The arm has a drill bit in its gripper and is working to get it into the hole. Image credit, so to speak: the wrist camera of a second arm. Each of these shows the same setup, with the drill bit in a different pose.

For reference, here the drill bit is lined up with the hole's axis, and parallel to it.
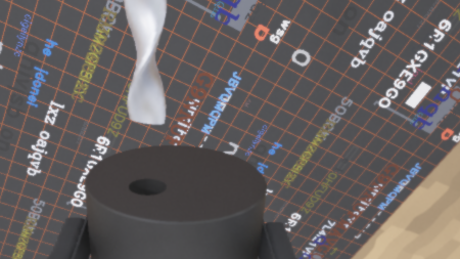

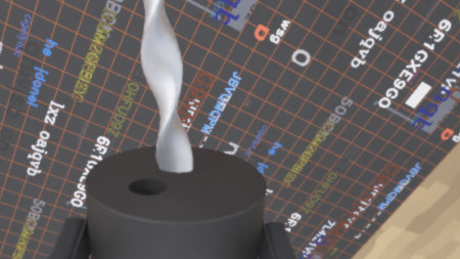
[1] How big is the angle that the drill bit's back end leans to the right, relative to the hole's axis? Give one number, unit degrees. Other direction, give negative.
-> -8
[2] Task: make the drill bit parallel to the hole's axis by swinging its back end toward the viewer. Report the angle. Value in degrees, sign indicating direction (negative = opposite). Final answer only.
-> -2
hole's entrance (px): [147, 186]
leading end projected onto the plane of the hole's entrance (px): [175, 187]
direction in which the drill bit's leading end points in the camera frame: [0.10, 0.83, 0.55]

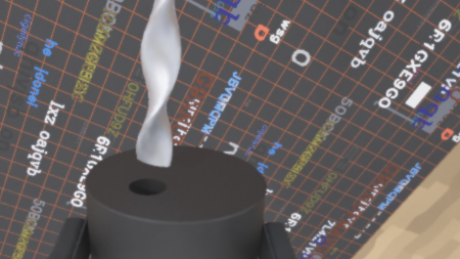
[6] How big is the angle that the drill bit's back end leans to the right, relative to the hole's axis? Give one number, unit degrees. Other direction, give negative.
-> 4
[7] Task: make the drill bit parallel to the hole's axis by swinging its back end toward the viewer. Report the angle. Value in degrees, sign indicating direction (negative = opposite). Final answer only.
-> -1
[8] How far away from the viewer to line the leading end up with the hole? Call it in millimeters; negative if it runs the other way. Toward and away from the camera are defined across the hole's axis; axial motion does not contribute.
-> 0.0
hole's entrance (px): [147, 186]
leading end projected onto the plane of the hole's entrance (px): [153, 186]
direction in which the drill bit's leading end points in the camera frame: [-0.11, 0.84, 0.53]

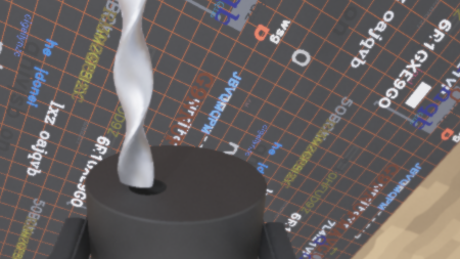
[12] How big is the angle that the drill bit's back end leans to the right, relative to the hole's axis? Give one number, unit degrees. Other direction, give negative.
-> 0
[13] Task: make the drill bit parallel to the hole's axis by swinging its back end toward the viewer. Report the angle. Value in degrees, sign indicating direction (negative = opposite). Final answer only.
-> 3
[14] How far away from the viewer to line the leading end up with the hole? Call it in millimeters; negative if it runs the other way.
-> 0.2
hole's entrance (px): [147, 186]
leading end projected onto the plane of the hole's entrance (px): [136, 187]
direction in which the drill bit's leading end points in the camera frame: [-0.04, 0.88, 0.48]

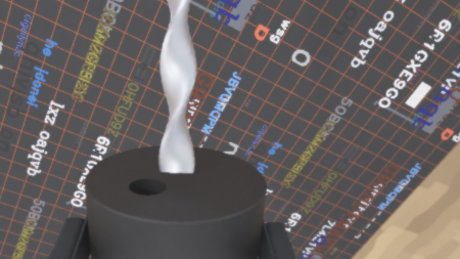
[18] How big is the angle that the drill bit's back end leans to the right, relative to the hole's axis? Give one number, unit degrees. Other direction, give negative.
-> 1
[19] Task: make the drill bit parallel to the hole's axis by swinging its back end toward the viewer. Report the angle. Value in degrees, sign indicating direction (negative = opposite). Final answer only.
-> 21
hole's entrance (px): [147, 186]
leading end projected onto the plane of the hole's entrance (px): [176, 187]
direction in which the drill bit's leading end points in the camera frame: [-0.03, 0.98, 0.17]

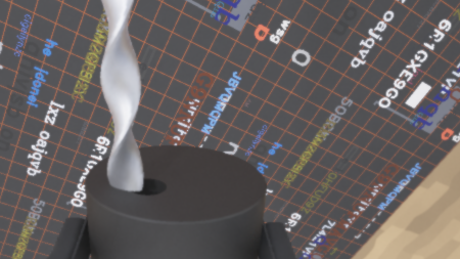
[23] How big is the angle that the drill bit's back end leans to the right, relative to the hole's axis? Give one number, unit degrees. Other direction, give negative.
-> 0
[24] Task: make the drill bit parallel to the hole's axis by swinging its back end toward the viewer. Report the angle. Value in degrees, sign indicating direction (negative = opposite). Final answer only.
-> -1
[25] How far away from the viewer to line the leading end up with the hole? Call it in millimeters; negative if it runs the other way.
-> 0.0
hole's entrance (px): [147, 186]
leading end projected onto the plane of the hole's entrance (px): [126, 187]
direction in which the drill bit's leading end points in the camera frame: [-0.03, 0.85, 0.53]

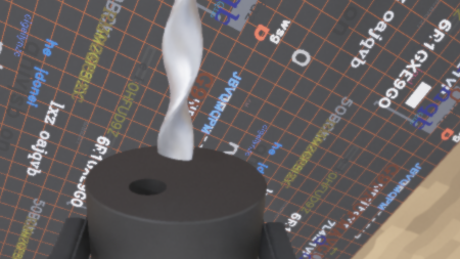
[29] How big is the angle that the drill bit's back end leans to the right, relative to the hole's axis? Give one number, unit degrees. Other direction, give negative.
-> 3
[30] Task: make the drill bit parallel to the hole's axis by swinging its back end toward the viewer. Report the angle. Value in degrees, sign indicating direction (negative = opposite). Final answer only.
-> 0
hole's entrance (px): [147, 186]
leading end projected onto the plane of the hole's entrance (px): [174, 187]
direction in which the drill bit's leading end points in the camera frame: [-0.09, 0.85, 0.52]

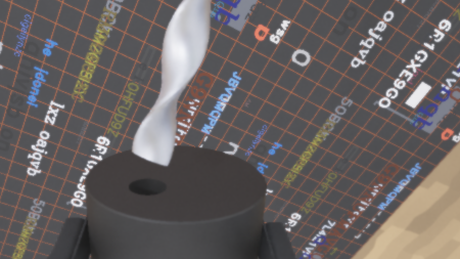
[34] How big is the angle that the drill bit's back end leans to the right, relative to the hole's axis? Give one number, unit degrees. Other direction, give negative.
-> 18
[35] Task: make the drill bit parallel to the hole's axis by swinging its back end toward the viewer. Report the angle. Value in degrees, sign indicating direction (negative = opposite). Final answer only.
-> 9
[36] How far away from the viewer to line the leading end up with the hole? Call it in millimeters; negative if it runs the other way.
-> 10.6
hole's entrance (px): [147, 186]
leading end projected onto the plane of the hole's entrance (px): [150, 207]
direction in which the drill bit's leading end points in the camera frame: [-0.33, 0.89, 0.33]
